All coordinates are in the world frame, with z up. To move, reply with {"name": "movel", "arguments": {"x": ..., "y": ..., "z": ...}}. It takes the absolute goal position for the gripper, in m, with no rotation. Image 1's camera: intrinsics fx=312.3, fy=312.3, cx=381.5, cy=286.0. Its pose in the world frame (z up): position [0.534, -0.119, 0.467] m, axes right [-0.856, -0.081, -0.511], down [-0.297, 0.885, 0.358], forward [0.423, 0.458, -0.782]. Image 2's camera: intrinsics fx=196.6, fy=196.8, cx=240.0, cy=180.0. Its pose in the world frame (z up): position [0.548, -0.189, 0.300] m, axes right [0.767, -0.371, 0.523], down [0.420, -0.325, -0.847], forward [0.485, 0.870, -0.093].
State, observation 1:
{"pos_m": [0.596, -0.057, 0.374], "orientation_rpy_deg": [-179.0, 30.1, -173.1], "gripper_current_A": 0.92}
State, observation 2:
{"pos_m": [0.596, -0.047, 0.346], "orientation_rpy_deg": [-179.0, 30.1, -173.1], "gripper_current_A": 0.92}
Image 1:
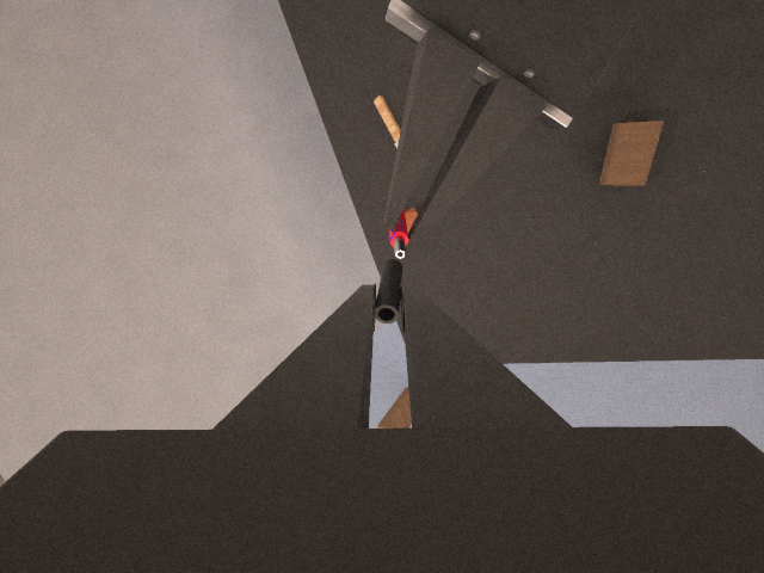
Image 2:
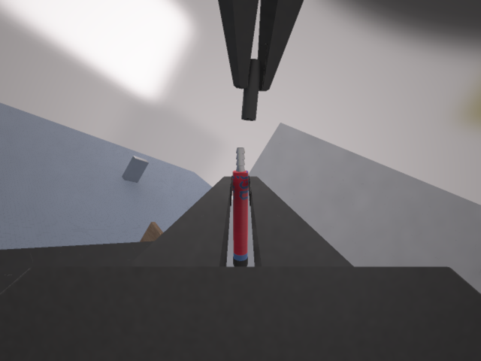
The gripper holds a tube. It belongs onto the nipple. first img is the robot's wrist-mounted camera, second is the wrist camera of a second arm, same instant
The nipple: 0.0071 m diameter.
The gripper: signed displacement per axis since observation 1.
[0.000, 0.010, -0.028]

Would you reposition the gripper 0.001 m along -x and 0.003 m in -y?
{"name": "movel", "arguments": {"x": 0.595, "y": -0.050, "z": 0.346}}
